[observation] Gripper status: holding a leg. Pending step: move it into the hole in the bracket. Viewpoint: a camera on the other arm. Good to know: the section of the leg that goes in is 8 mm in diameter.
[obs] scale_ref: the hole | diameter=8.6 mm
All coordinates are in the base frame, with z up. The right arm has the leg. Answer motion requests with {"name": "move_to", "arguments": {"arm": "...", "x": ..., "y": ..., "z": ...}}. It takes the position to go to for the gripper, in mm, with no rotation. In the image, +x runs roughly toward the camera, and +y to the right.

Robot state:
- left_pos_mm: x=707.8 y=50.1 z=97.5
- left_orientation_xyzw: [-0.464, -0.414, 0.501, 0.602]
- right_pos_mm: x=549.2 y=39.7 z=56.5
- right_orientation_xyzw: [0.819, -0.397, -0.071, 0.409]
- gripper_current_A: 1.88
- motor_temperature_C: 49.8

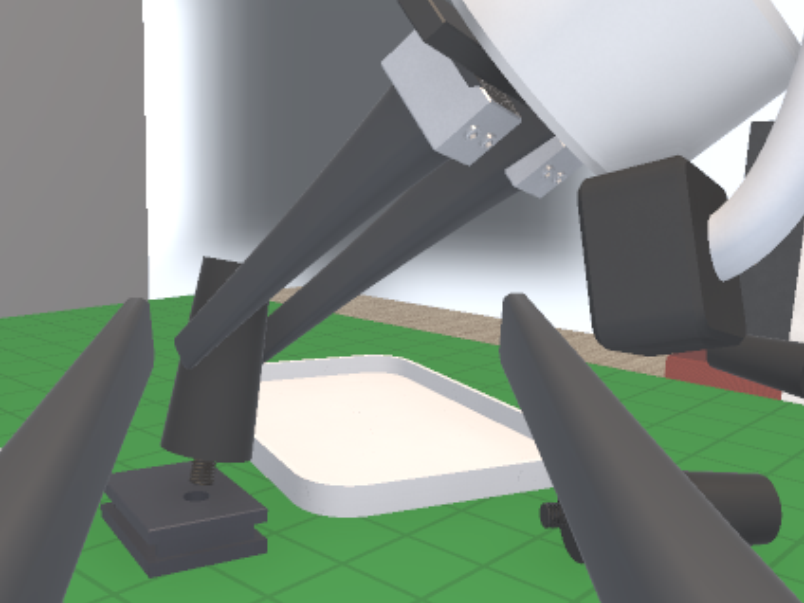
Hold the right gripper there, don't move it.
{"name": "move_to", "arguments": {"arm": "right", "x": 549.2, "y": 39.7, "z": 56.5}}
